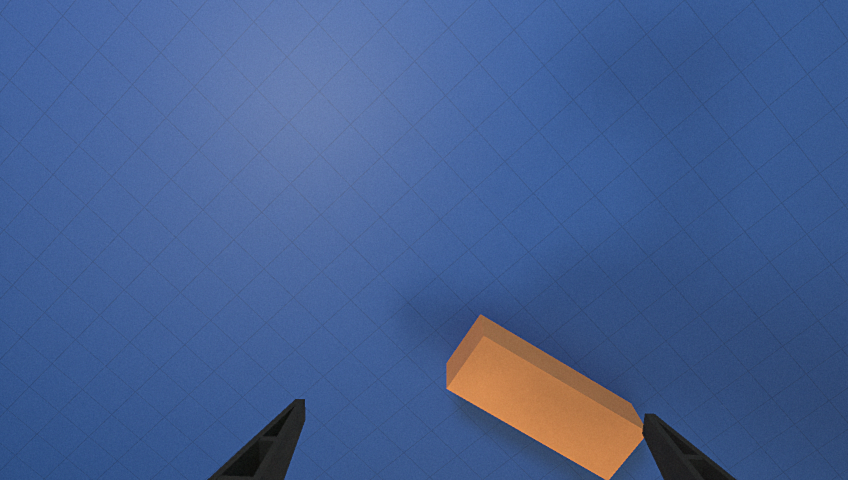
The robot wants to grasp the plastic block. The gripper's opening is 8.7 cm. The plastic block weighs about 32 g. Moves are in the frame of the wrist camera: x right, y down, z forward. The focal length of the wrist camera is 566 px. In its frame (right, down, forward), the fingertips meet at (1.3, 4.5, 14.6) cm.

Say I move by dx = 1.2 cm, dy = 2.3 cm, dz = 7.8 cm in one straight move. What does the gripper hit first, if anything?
The plastic block

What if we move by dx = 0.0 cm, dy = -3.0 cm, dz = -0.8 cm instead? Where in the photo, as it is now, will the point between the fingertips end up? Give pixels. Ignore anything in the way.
(475, 303)

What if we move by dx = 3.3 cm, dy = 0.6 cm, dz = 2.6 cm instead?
(573, 408)

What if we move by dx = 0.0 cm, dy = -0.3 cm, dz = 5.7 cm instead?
(459, 359)

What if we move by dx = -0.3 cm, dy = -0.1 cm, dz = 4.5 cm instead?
(451, 371)

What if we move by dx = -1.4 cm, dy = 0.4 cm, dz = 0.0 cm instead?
(419, 430)

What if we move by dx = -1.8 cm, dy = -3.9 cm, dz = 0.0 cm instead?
(402, 264)
